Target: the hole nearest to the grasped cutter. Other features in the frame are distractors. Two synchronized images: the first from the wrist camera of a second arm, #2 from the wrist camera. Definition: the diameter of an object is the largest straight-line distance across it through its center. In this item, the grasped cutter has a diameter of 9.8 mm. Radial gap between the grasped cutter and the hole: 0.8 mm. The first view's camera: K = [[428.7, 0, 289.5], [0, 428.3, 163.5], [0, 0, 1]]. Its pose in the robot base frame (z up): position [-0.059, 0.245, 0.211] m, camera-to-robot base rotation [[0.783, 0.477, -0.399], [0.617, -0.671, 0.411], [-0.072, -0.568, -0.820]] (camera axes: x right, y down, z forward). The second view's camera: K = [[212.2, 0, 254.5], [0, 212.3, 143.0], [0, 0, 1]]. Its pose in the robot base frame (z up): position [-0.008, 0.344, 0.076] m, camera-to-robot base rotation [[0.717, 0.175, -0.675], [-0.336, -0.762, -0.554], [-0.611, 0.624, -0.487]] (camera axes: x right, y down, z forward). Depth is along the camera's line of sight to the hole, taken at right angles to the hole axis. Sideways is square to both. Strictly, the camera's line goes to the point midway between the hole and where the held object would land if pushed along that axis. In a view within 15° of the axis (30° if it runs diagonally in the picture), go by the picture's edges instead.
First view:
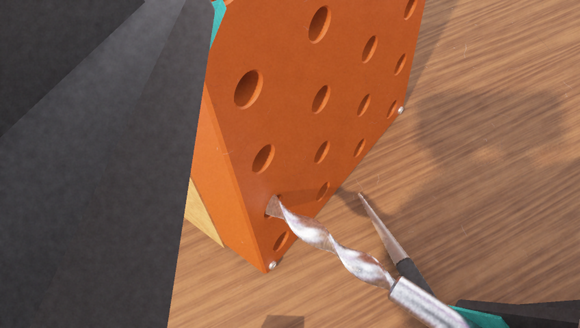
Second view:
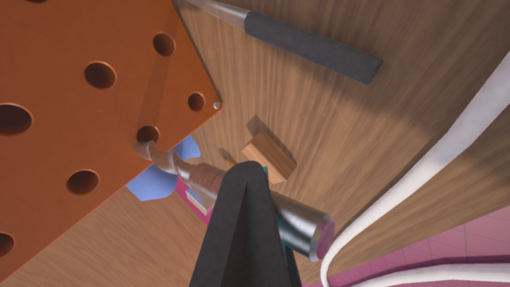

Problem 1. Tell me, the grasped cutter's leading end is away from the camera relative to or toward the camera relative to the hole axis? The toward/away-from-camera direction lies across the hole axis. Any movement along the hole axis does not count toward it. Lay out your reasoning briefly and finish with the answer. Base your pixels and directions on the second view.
The second view: leading end at (141, 146), hole at (148, 136)
The first view: leading end at (270, 204), hole at (273, 207)
Let g be the gap along the axis, d the offset away from the second view's camera, and s the offset downward in the second view
s ≈ 6.1 mm
In the second view it looks -0.9 mm out along the axis: 0.37 g + 0.93 d - 0.06 s = -0.9
In the first view it looks -1.8 mm out along the axis: 0.93 g + 0.04 d - 0.38 s = -1.8
Solving: g = 0.6 mm, d = -0.8 mm
Answer: toward
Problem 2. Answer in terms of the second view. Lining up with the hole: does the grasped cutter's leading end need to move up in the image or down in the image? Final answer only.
up
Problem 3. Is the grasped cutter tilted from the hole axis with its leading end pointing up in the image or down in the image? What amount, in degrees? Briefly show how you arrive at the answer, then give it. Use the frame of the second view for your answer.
Leading end at (141, 146)
50 mm back along its center line: (189, 170)
If it were straight, that would be at (190, 170)
The difference has a component of 0.2 px up in the image
At about 2.78 px/mm, that's 0.2 / 2.78 = 0.1 mm
Its rear end leans asin(0.1 / 50) = 0° that way
Answer: 0°
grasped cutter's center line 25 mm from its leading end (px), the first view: (320, 237)
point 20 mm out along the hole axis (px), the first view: (311, 232)
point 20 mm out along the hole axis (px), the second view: (164, 142)
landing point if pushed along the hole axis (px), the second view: (141, 145)
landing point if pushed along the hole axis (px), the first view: (269, 203)
